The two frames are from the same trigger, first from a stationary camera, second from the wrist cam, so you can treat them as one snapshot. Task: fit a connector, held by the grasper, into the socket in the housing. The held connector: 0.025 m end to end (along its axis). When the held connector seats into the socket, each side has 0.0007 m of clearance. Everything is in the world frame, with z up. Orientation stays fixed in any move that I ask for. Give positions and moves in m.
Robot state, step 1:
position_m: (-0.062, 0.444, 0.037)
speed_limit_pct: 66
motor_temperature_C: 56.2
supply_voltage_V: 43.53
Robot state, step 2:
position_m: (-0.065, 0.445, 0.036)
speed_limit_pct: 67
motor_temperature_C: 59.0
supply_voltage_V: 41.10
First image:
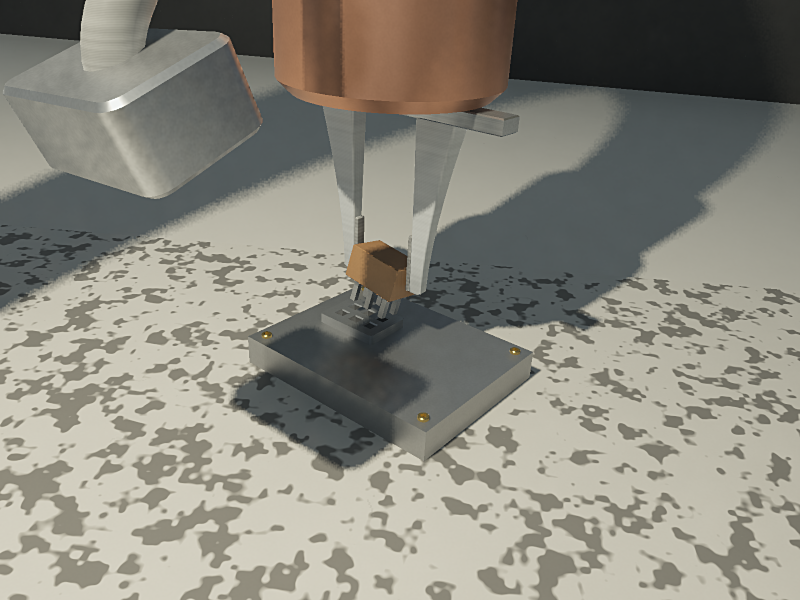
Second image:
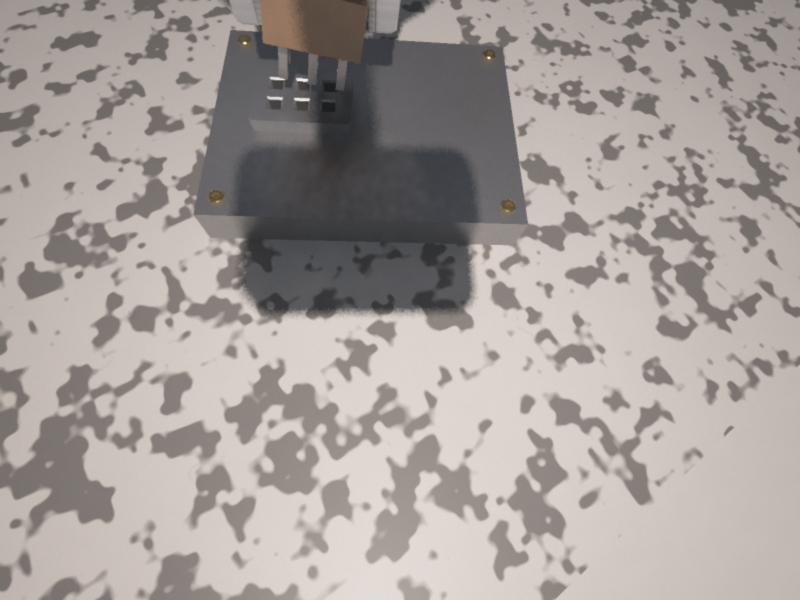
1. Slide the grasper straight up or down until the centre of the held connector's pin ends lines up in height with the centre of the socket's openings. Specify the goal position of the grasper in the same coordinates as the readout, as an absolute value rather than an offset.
(-0.065, 0.445, 0.031)
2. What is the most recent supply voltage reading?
41.10 V
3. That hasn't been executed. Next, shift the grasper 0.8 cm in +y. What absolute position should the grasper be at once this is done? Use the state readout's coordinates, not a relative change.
(-0.065, 0.453, 0.036)
